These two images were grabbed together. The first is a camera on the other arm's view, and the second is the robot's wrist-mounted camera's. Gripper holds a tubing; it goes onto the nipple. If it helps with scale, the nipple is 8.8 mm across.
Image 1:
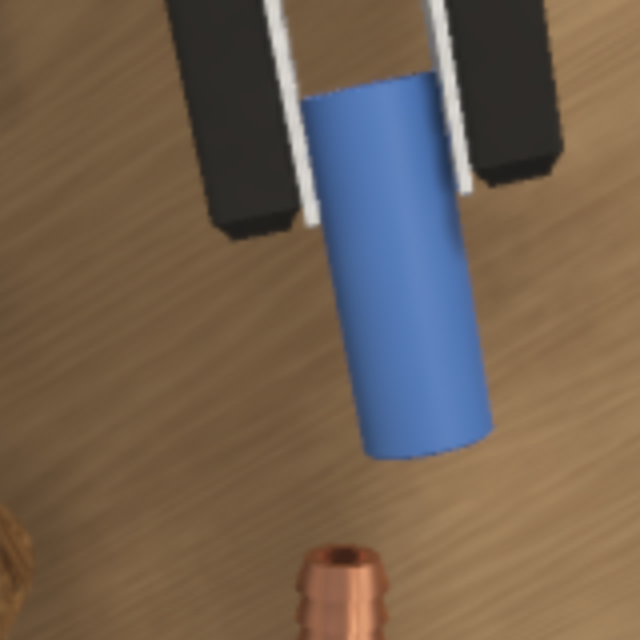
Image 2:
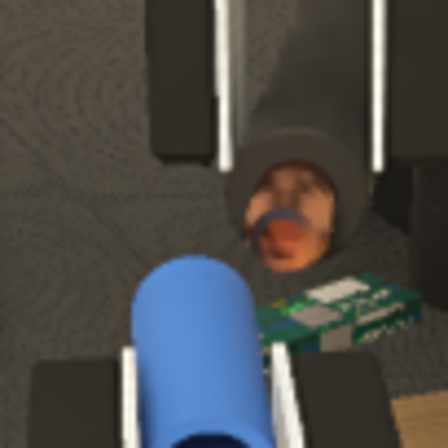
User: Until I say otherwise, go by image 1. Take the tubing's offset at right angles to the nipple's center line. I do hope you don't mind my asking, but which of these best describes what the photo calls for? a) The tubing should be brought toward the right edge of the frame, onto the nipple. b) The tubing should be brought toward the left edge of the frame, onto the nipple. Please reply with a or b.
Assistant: b
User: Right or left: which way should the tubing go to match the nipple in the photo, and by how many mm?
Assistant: Left, 7.5 mm
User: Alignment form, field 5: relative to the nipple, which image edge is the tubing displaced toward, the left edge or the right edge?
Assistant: Right edge
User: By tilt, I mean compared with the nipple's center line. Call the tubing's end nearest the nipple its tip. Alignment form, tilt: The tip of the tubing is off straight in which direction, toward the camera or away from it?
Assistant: The tip is off straight by 3° toward the camera.
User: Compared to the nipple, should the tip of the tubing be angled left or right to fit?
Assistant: Left.
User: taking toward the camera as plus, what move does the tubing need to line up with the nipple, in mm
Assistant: +4.5 mm
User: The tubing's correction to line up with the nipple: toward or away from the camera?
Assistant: Toward
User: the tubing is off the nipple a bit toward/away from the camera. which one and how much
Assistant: away, 4.5 mm
